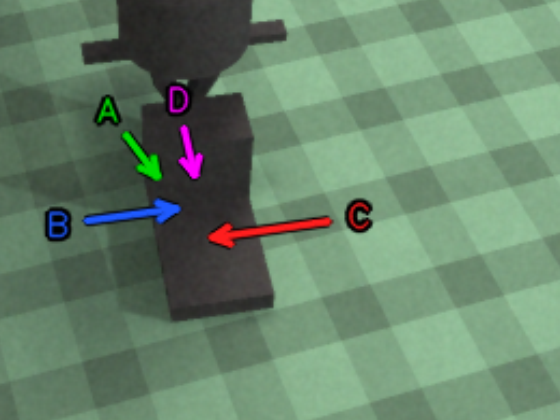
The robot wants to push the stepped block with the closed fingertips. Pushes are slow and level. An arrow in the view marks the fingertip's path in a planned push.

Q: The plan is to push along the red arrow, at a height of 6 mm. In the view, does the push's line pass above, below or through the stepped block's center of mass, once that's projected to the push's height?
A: Below it

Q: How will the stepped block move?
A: It slides, and turns clockwise by about 30° (seen from above).
